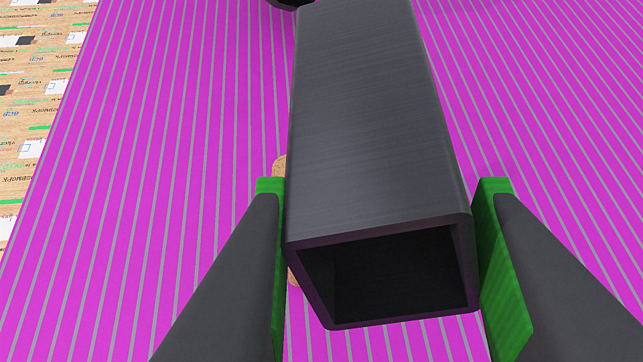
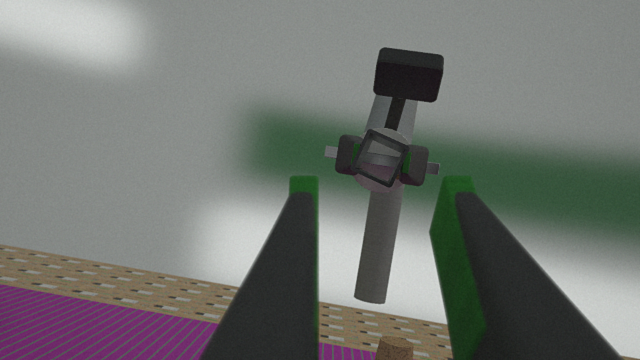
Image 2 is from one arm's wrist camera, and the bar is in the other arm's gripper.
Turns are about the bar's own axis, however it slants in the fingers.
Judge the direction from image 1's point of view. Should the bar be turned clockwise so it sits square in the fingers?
yes

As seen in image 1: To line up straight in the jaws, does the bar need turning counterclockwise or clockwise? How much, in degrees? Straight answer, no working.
clockwise, 15.7°

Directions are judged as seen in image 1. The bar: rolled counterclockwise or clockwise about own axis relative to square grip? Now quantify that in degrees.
counterclockwise, 15.7°
